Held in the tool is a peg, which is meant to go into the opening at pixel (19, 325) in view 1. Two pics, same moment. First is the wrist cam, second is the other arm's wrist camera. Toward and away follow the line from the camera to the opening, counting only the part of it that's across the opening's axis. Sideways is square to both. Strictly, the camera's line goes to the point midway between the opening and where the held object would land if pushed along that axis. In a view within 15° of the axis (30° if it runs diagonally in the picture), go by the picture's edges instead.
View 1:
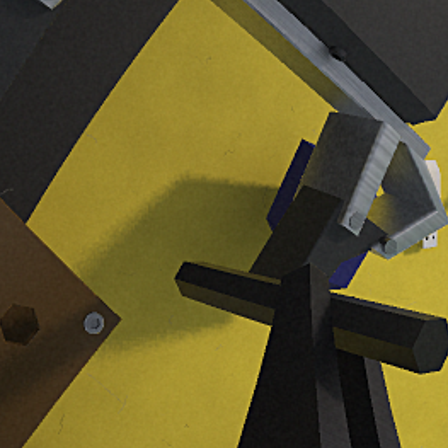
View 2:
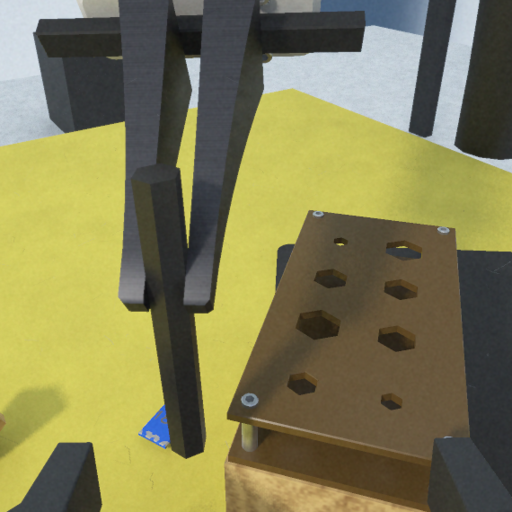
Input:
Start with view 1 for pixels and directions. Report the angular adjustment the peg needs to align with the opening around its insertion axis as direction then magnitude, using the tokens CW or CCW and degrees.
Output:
CW 12

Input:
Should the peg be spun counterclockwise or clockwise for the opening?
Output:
Clockwise

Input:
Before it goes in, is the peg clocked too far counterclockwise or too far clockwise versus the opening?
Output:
counterclockwise

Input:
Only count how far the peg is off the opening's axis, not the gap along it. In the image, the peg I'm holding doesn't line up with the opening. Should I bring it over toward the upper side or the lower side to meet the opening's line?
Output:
lower

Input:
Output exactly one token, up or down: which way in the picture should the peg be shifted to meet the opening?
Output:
down

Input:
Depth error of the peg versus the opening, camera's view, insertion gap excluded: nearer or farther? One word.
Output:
farther

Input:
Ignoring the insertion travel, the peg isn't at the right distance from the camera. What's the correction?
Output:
Bring it closer to the camera.

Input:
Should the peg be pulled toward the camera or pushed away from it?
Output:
pulled
